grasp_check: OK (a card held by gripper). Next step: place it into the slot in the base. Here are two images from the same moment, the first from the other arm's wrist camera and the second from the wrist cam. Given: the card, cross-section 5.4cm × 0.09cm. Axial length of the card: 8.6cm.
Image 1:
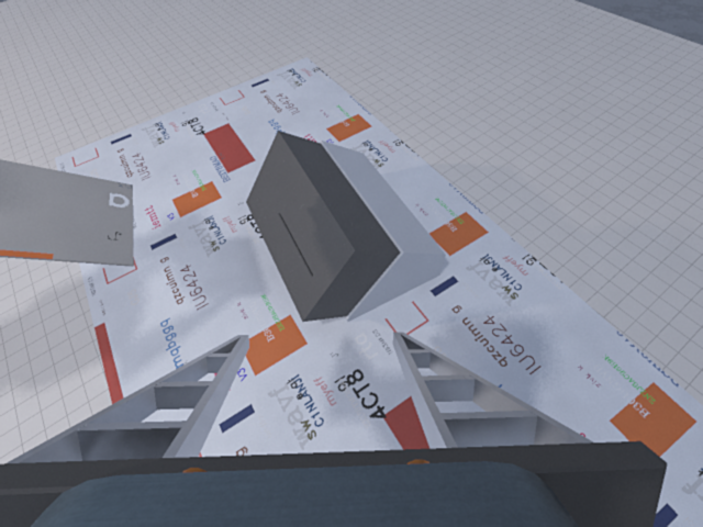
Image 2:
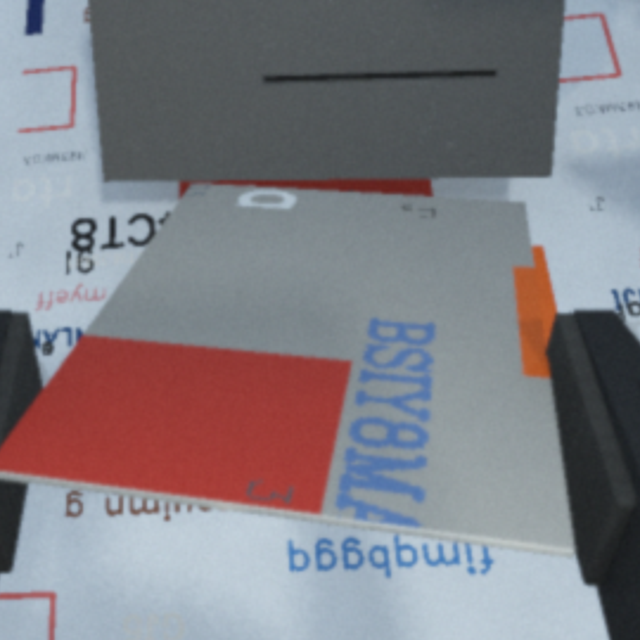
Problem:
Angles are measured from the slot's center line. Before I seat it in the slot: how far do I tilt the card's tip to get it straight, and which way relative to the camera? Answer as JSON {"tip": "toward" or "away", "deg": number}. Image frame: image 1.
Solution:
{"tip": "away", "deg": 5}
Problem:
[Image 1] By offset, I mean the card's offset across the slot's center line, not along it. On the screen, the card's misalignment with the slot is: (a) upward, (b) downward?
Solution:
(a) upward
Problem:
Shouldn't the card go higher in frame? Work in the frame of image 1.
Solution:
No
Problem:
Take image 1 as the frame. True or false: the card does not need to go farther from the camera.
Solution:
True
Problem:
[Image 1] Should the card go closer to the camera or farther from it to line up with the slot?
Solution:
Closer
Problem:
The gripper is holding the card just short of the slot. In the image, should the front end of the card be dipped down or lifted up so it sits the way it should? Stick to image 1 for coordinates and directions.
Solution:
up
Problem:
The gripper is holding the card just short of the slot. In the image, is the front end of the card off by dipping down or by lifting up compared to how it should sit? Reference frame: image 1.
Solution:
down
